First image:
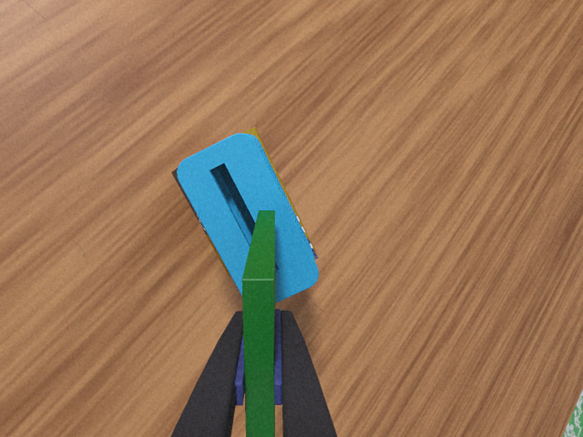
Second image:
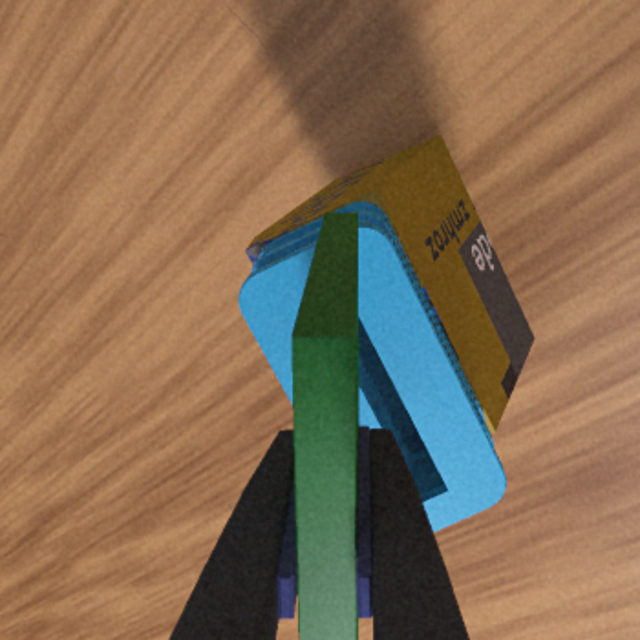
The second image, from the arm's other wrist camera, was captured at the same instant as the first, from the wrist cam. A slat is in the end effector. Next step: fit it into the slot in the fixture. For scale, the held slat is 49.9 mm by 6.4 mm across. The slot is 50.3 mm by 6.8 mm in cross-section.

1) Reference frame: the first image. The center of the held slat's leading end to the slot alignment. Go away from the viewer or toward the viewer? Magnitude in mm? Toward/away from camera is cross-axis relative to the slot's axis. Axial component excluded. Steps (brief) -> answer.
The first image: leading end at (267, 270), slot at (245, 221)
The second image: leading end at (342, 333), slot at (386, 403)
Let g be the gap along the axis, d the offset away from the first image's camera, and s the offset to the right in the first image
s ≈ 12.4 mm
In the first image it looks 15.6 mm out along the axis: 0.25 g + 0.96 d - 0.17 s = 15.6
In the second image it looks -14.4 mm out along the axis: 0.43 g - 0.87 d - 0.24 s = -14.4
Solving: g = 7.0 mm, d = 16.6 mm
Answer: 16.6 mm toward
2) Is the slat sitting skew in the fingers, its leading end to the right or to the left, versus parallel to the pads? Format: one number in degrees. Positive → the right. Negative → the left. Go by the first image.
0
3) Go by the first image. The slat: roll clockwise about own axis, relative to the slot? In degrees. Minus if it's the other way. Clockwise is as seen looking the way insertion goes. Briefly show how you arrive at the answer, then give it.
Across its leading end, its midline runs from (259, 270) to (275, 270)
Matched to the slot, that would run from (260, 273) to (274, 267)
So it's rolled about 26° clockwise
Answer: 26
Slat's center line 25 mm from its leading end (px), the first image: (265, 297)
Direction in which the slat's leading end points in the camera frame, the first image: [-0.02, -0.21, 0.98]
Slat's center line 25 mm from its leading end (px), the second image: (339, 385)
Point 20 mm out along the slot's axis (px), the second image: (389, 450)
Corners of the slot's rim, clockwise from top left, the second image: (319, 311), (348, 297), (448, 490), (421, 503)
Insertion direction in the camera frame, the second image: [-0.02, -0.21, 0.98]
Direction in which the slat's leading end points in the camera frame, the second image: [-0.02, -0.21, 0.98]
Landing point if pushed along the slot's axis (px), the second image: (343, 322)
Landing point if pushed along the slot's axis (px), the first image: (267, 264)
